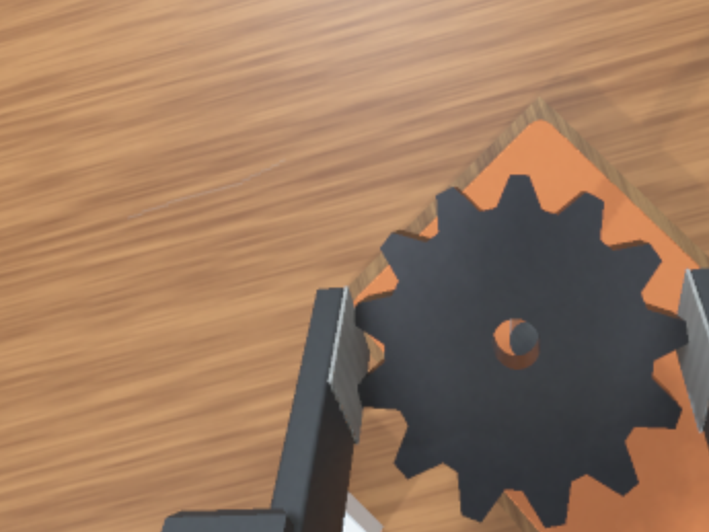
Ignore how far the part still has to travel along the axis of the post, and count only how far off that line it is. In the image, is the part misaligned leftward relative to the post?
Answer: Yes
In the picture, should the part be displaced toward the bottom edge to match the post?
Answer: Yes
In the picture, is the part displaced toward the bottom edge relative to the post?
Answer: No
